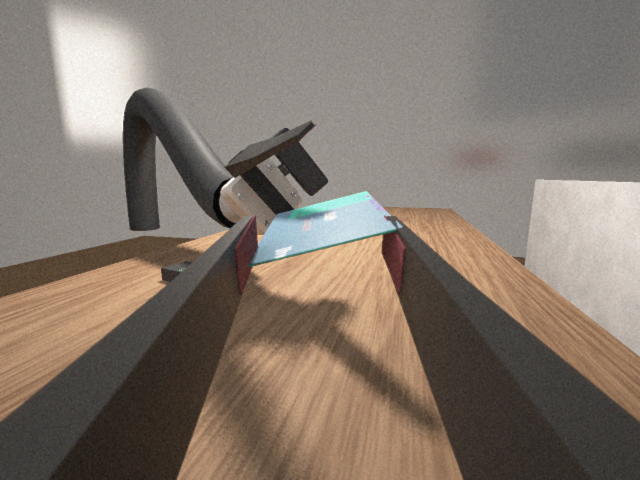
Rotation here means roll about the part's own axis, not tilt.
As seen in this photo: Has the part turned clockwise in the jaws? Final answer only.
no
